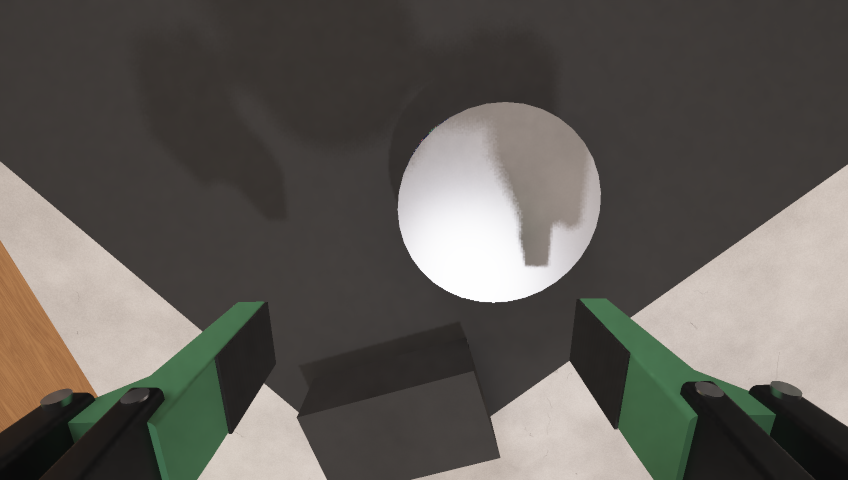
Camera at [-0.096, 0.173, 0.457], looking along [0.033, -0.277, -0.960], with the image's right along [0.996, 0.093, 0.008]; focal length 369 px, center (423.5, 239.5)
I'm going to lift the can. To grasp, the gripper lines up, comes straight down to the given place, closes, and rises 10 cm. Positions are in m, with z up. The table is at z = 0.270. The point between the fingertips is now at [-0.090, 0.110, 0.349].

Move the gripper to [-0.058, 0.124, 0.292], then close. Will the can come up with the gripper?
Yes

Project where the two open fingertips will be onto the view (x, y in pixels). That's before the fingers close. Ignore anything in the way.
[386, 249] and [597, 247]

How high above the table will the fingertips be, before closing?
0.022 m
